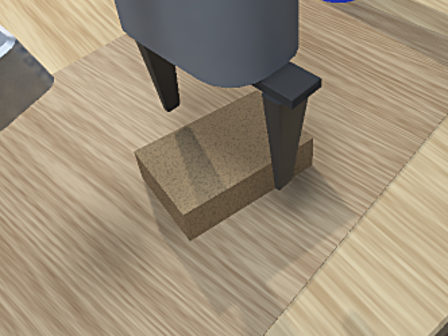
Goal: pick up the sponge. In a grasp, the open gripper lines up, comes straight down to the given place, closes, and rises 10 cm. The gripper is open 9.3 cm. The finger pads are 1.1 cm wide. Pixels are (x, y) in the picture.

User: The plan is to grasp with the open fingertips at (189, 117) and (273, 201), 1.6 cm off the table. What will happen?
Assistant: It's held firmly, and lifts cleanly.
